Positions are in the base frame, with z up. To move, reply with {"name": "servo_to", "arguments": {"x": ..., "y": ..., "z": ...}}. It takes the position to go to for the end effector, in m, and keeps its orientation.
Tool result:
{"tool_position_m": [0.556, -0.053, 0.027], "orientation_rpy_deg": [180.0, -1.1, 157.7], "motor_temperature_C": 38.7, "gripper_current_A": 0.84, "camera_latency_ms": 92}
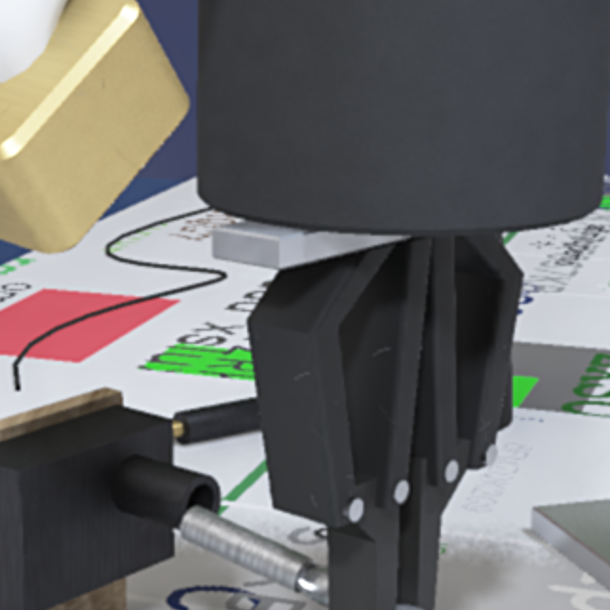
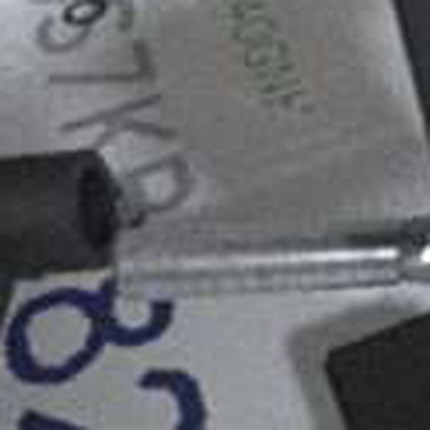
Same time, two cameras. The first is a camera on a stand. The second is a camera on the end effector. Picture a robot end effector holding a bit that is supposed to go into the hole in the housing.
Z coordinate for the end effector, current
0.027
